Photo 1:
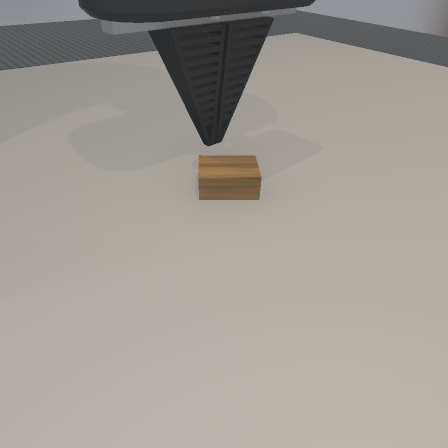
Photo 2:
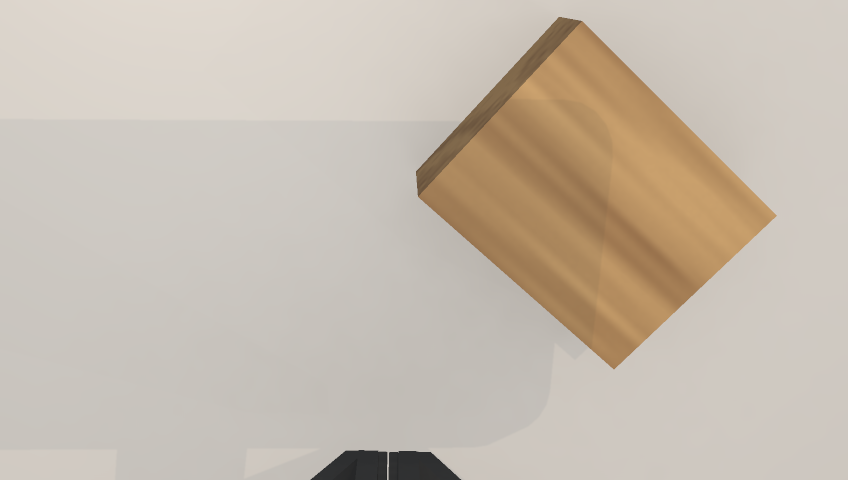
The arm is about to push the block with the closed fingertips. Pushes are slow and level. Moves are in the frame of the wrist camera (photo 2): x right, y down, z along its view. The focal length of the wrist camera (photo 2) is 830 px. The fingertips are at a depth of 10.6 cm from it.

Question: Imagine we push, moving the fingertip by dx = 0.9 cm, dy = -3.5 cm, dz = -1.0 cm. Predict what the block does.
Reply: It slides, and turns clockwise by about 25° (seen from above).

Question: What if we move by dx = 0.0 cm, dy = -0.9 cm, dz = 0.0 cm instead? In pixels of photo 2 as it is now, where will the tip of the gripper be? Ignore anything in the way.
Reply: (387, 393)
